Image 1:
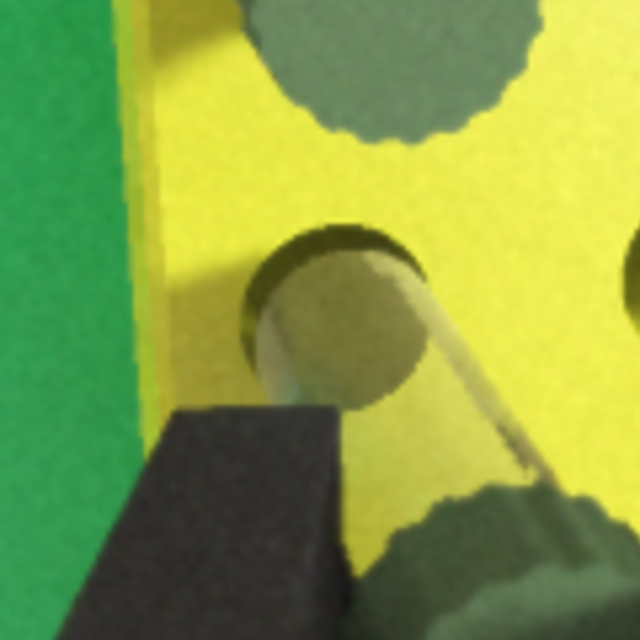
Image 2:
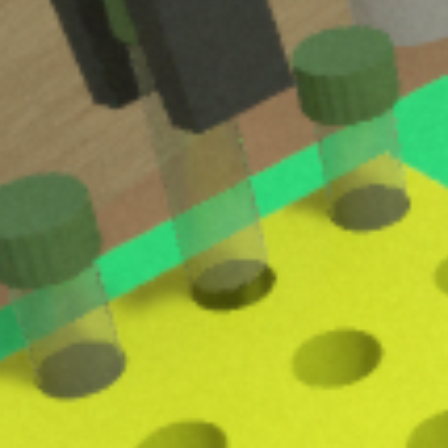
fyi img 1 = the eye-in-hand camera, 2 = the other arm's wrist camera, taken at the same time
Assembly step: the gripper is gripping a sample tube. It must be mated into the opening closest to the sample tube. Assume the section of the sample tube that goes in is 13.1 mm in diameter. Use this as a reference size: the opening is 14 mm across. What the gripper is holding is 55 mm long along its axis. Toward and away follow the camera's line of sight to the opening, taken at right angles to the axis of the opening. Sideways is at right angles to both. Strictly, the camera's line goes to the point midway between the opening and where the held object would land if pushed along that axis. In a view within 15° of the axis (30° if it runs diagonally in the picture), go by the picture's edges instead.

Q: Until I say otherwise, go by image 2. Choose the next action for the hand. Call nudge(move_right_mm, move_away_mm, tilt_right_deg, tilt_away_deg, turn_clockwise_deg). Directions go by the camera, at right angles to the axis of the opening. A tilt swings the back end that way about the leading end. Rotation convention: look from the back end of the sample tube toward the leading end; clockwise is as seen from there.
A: nudge(0.2, 0.3, 0, 0, 0)
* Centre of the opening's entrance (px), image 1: [337, 319]
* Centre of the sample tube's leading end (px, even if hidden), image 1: [347, 337]
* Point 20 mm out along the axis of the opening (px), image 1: [390, 421]
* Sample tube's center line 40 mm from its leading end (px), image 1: [479, 594]
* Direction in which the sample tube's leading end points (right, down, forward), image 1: [-0.24, -0.12, 0.96]
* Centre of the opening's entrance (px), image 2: [232, 284]
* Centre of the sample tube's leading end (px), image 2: [227, 269]
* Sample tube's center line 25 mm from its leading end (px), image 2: [196, 137]
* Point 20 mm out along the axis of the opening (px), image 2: [208, 180]
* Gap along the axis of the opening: 3.2 mm
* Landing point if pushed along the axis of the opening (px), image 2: [231, 285]
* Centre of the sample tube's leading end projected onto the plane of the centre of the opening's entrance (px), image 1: [340, 323]
